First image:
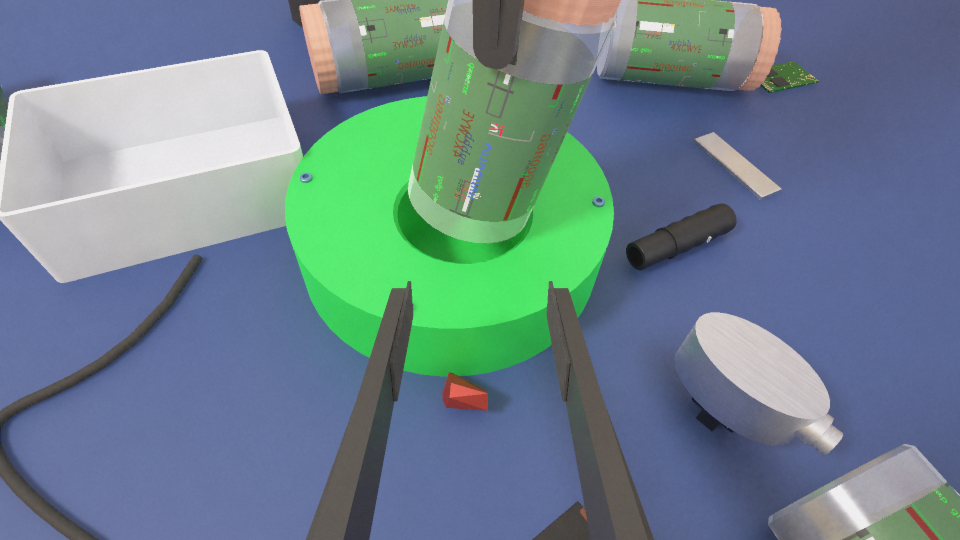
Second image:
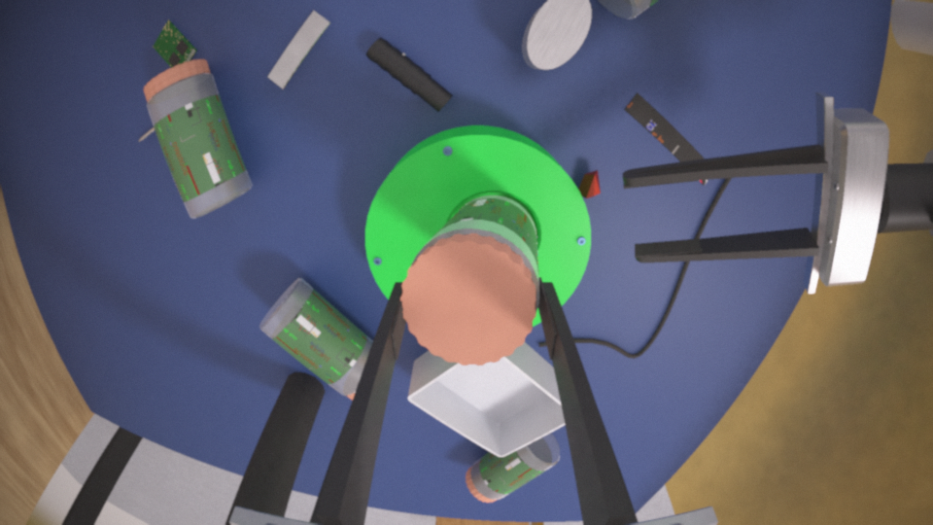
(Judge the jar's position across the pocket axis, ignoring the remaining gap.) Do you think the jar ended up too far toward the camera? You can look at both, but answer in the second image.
Yes
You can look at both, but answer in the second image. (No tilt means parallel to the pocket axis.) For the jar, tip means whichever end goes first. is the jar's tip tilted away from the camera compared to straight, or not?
yes
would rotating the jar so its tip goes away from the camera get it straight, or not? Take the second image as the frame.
no
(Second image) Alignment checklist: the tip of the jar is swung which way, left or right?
right
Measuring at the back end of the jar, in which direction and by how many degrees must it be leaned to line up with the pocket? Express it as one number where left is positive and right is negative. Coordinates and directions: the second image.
-7°
